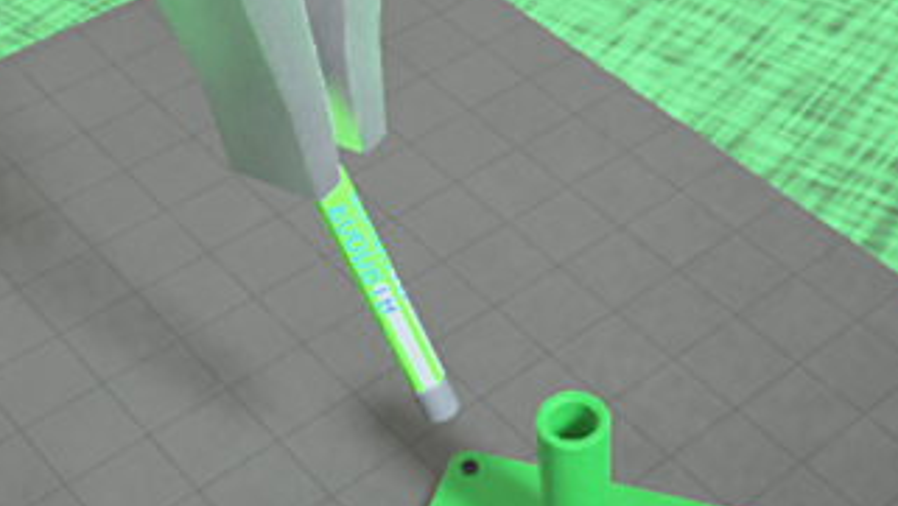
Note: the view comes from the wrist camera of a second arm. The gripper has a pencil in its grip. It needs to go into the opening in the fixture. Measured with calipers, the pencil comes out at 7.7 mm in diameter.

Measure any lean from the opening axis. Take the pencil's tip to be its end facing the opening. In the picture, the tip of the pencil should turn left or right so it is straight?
left
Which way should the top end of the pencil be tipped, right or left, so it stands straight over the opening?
It should be tipped right.
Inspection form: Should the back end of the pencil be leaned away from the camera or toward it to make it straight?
The back end should be leaned 13° toward the camera.
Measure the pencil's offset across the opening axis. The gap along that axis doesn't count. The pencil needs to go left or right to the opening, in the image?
Right
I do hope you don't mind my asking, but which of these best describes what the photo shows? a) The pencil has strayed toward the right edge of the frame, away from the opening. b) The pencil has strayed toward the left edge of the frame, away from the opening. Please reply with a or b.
b
